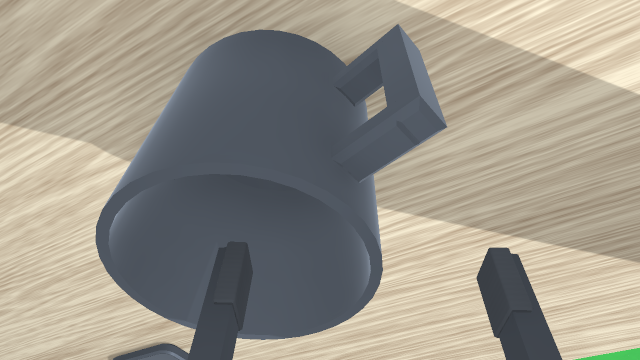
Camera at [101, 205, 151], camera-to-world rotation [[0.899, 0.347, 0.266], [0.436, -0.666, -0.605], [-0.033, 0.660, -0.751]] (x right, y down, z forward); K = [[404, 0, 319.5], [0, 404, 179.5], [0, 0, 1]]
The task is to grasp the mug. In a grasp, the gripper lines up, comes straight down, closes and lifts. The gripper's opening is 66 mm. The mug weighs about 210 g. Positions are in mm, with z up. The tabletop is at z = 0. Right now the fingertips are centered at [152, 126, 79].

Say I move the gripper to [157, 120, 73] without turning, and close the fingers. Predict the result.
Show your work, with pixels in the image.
Open fingertips: [264, 259] and [478, 264]
Their height above the table: 73 mm
Way in: clear.
The fingers overlap it by 6 mm from their tips.
Width at the pads: 4 mm
Once gripped, the pads press on it head-on.
Weight: about 210 g
Center of mass: [274, 162], 36 mm horizontally from the middle of where it's gripped
The pads can hold that.
Answer: It's held firmly, and lifts cleanly.

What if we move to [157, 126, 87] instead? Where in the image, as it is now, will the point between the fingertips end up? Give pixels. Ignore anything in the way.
[382, 288]

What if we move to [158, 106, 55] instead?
[350, 241]

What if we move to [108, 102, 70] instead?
[203, 236]
